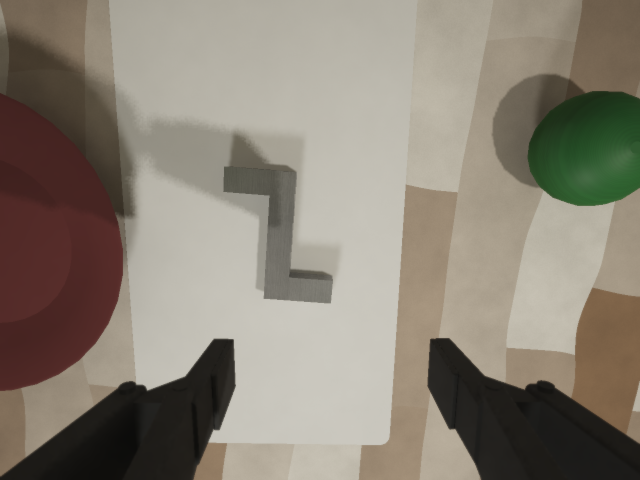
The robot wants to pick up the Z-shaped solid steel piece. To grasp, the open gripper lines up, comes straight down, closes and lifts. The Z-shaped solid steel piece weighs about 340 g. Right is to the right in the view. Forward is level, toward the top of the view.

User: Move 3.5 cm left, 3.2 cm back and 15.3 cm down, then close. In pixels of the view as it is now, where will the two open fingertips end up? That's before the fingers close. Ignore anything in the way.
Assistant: (232, 303) and (326, 302)

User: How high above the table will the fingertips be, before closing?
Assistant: 0.6 cm

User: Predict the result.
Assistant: A finger hits the Z-shaped solid steel piece on the way in.
